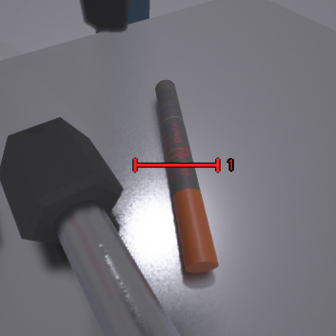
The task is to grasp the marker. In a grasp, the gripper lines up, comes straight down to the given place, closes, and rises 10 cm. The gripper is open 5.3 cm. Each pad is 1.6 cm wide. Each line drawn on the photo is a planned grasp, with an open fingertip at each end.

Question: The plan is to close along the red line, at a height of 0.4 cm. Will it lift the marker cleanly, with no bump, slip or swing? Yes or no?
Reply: Yes
